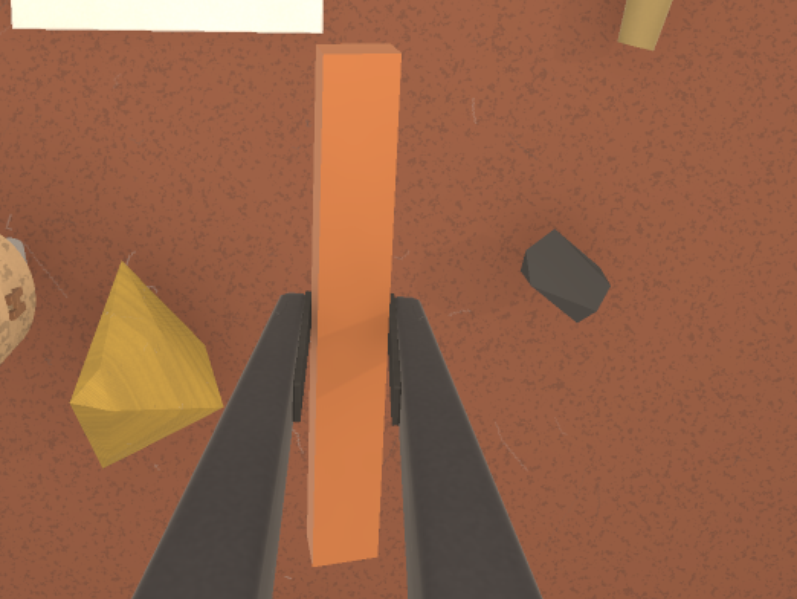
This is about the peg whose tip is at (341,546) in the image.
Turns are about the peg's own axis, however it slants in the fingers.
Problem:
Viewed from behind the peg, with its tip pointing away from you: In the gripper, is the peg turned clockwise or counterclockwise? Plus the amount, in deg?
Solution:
Counterclockwise, 13 degrees
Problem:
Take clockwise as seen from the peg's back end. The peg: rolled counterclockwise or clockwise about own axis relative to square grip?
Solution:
Counterclockwise
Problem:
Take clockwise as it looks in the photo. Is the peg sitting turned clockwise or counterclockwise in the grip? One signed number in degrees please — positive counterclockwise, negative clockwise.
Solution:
13
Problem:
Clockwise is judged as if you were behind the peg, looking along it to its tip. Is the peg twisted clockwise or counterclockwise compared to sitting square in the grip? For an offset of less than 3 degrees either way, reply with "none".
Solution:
Counterclockwise
